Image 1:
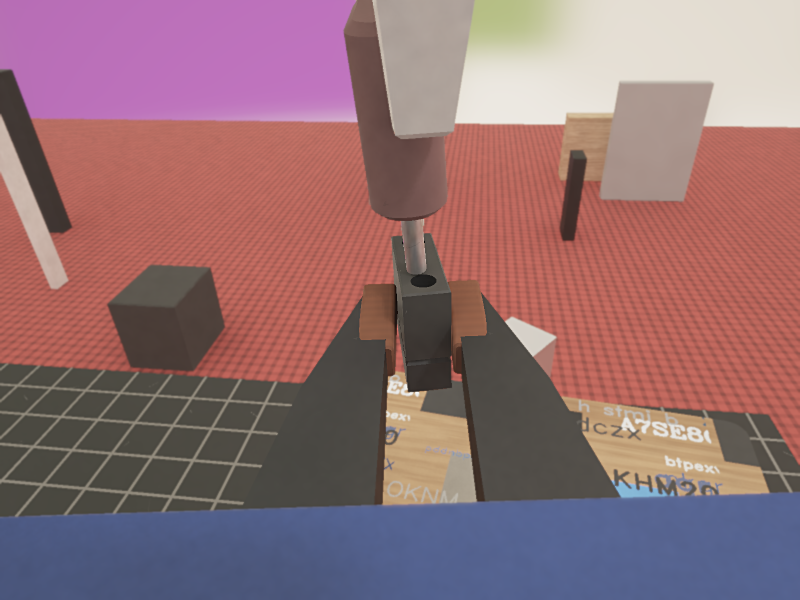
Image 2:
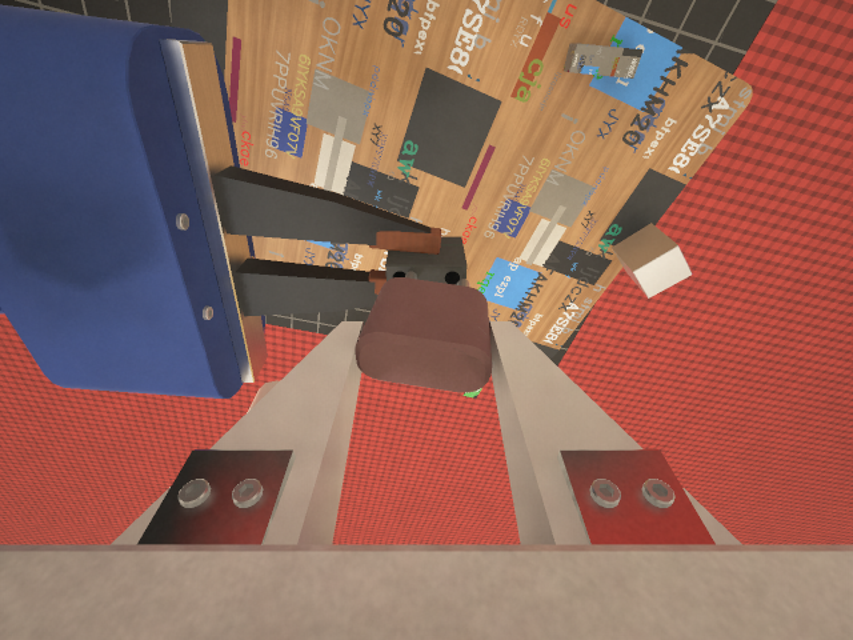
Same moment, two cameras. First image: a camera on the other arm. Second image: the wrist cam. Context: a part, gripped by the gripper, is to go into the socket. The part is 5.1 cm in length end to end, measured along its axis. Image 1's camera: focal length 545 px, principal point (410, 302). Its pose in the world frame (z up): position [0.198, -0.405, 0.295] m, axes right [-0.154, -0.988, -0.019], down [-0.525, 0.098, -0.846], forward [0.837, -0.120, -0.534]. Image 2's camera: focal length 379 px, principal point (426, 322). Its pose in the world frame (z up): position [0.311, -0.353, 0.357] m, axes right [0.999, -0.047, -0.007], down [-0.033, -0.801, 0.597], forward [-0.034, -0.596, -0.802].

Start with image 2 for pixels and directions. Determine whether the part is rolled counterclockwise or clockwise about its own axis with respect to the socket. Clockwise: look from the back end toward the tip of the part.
Clockwise
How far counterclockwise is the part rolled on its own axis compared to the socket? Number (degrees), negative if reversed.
-6
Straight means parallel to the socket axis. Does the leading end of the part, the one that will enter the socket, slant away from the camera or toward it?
away
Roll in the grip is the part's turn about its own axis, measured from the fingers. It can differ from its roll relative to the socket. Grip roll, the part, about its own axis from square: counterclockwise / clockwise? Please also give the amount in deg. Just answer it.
Clockwise, 6°
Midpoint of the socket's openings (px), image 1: (418, 260)
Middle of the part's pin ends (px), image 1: (416, 247)
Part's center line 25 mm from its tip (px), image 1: (405, 143)
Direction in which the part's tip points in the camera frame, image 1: [0.10, 0.78, 0.62]
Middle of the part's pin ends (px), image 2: (437, 280)
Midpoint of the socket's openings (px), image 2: (426, 278)
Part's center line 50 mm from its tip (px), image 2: (422, 365)
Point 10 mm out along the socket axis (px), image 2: (426, 292)
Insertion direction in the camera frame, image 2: [0.00, -0.58, 0.82]
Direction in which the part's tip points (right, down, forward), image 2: [0.10, -0.52, 0.85]
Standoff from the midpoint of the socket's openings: 1.4 mm
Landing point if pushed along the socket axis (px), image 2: (437, 278)
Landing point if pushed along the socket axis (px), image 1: (416, 252)
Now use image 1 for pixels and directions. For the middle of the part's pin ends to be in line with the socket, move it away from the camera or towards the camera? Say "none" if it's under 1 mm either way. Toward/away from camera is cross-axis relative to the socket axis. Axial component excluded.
Towards
